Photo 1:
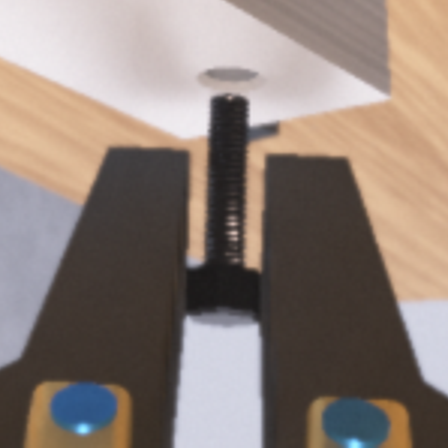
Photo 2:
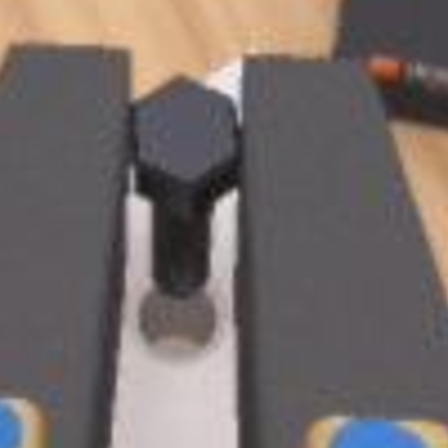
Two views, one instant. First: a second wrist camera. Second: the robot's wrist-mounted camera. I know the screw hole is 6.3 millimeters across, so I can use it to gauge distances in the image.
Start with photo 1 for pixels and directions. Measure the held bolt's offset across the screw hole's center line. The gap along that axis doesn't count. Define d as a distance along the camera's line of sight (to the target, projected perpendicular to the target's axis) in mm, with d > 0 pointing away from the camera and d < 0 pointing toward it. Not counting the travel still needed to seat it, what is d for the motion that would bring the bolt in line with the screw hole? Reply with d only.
-2.8
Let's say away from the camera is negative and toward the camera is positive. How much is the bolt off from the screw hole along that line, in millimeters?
-2.8 mm
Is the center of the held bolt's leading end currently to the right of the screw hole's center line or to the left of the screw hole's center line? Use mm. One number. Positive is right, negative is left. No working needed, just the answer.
-0.1
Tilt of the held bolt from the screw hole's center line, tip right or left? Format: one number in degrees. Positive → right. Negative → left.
0
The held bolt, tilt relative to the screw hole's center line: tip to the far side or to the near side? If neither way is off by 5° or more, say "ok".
ok
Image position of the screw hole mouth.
(231, 79)
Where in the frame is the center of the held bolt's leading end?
(229, 100)
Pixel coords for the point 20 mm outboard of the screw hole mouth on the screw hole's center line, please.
(225, 262)
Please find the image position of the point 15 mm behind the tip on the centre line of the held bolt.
(225, 233)
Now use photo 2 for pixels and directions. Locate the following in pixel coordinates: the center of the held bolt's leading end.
(180, 269)
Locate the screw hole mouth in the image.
(177, 313)
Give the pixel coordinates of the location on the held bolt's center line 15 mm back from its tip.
(183, 184)
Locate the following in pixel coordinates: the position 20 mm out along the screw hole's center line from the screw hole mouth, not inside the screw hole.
(181, 200)
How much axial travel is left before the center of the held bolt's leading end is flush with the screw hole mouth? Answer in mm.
1.5 mm
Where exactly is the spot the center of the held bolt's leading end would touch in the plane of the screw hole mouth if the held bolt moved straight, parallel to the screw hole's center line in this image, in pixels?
(179, 277)
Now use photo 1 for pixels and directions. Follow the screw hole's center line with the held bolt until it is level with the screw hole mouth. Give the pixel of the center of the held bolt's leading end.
(230, 88)
